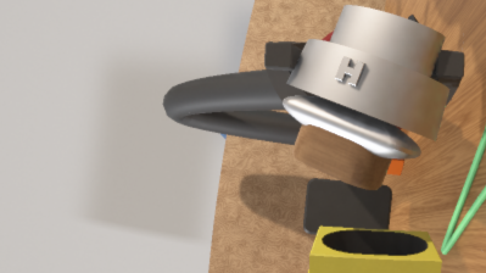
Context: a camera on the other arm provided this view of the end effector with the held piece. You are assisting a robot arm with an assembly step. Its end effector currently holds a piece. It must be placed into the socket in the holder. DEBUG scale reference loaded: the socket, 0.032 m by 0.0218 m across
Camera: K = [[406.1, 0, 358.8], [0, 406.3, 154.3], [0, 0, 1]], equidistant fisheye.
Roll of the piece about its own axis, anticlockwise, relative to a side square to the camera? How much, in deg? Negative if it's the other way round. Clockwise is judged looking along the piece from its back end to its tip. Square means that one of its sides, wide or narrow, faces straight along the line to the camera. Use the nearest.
-21.1
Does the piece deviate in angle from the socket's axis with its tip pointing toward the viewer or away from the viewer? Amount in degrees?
toward, 0.8°
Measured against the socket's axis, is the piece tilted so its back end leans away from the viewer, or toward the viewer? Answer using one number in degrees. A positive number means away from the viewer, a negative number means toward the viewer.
+0.8
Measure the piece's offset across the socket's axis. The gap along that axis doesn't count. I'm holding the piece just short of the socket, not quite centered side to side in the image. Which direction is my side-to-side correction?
Rightward.
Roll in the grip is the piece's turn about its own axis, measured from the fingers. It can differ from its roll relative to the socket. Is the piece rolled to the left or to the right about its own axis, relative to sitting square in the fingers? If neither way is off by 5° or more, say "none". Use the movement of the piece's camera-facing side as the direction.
left
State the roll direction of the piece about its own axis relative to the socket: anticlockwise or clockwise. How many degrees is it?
clockwise, 20.6°
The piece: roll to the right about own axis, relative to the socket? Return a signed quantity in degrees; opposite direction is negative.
-20.6
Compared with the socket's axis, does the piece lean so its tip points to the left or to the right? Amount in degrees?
left, 18.1°
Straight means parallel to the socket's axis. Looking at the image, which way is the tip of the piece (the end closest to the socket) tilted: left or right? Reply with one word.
left
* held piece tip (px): (334, 171)
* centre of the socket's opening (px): (375, 241)
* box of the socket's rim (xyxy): [321, 229, 428, 255]
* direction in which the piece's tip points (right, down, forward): [-0.36, 0.93, 0.11]
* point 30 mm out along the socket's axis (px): (381, 141)
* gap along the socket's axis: 20.8 mm
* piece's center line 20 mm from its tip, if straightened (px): (338, 101)
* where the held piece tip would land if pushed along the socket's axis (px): (331, 240)
